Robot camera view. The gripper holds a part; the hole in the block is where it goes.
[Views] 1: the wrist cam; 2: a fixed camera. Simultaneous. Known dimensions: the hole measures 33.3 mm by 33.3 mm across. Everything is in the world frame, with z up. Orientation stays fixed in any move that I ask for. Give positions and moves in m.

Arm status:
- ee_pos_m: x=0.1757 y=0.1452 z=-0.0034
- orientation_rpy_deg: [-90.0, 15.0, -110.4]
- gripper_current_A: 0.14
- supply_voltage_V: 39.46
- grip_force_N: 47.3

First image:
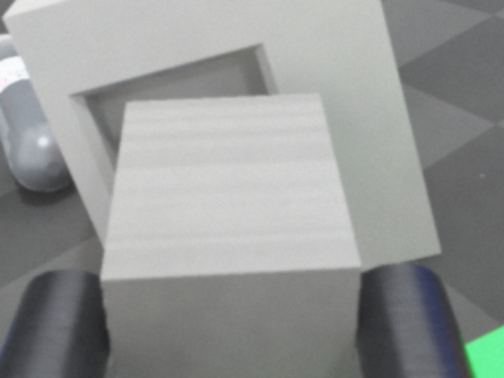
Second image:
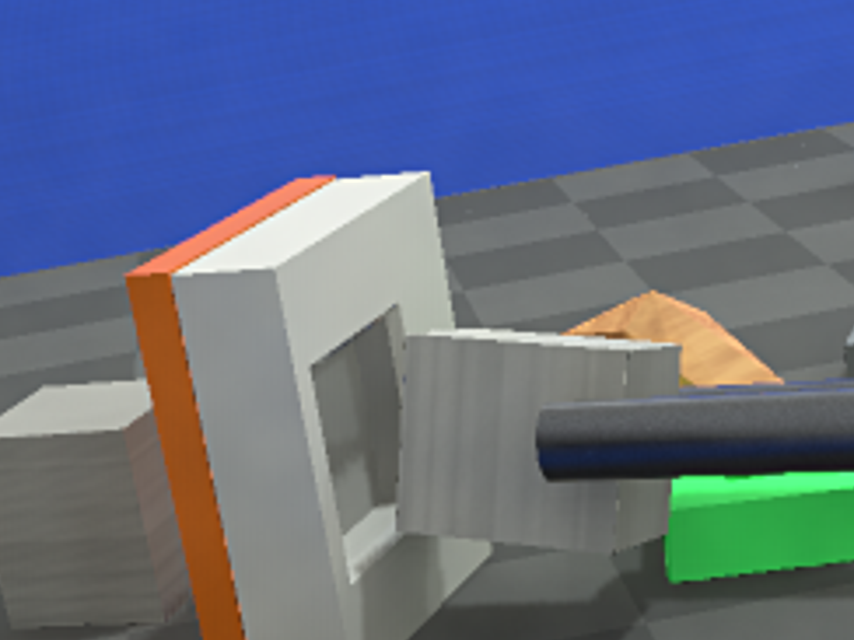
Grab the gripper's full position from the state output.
x=0.1757 y=0.1452 z=-0.0034
